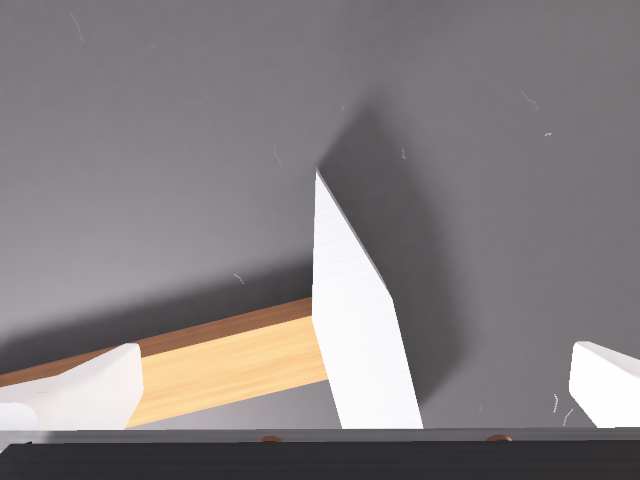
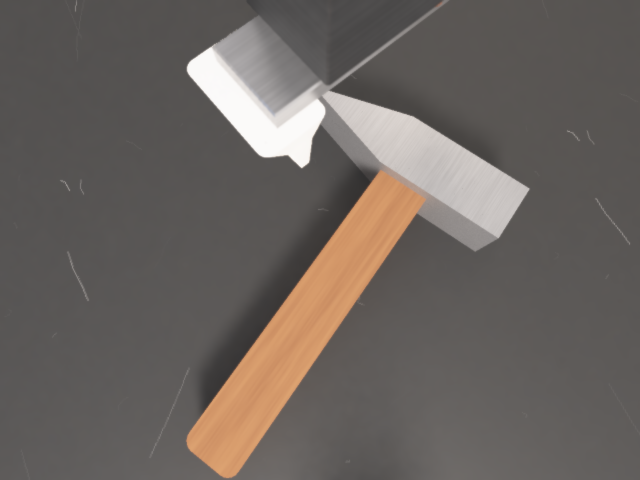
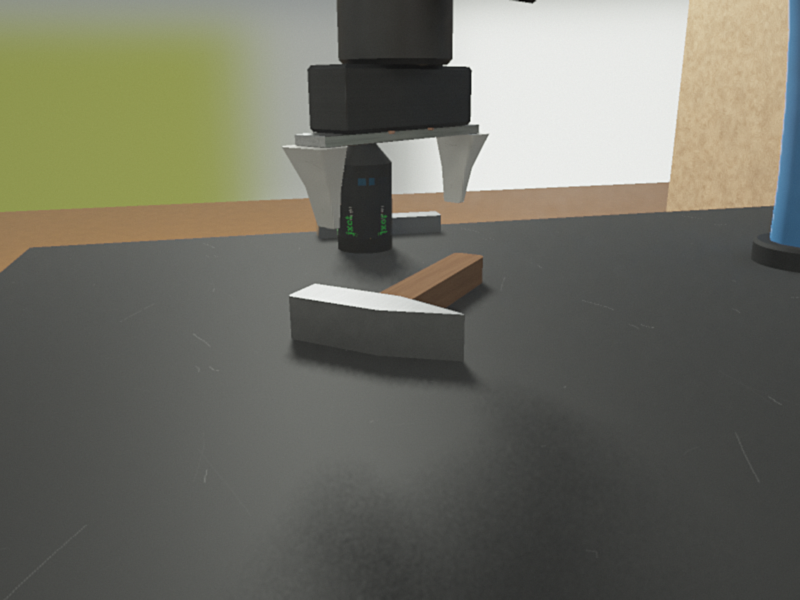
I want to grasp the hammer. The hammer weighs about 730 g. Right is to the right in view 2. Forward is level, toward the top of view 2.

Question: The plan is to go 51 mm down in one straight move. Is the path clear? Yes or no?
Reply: Yes
